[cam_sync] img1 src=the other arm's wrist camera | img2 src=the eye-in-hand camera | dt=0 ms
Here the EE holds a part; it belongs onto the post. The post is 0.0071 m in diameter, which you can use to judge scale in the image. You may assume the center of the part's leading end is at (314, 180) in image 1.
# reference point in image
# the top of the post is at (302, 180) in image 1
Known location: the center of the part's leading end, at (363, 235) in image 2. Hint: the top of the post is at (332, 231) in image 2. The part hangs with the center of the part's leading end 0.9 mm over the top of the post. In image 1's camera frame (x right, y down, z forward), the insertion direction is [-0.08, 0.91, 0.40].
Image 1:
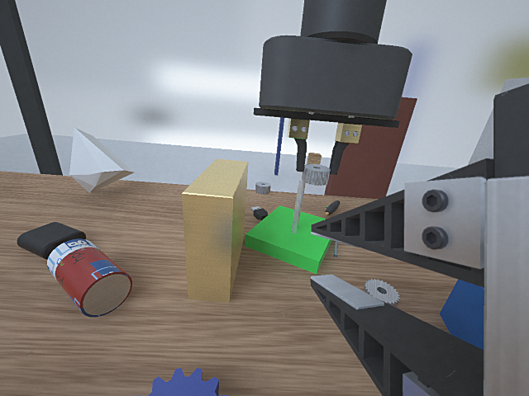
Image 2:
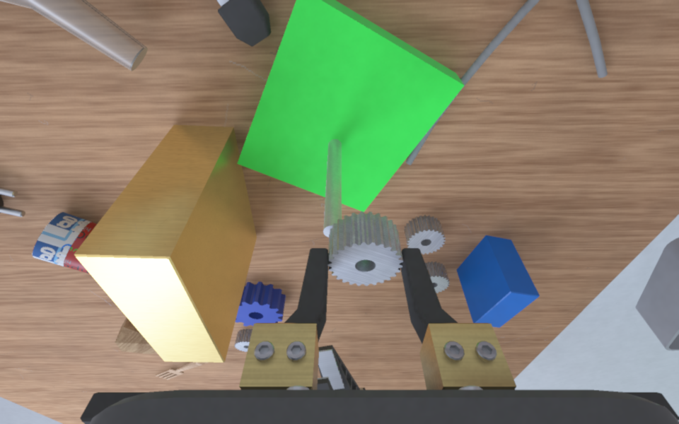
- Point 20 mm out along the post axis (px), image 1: (305, 161)
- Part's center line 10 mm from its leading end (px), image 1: (316, 171)
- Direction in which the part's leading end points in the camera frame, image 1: [-0.08, 0.90, 0.42]
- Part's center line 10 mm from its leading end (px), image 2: (364, 256)
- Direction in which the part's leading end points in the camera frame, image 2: [0.00, -0.70, 0.71]
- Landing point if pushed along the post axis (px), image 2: (363, 233)
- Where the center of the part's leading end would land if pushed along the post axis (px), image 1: (314, 181)
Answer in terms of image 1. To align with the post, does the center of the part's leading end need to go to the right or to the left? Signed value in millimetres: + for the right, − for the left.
-11.8
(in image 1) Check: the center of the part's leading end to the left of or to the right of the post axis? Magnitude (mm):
11.8 mm right
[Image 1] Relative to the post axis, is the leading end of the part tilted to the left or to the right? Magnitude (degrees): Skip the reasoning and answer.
0.3° left
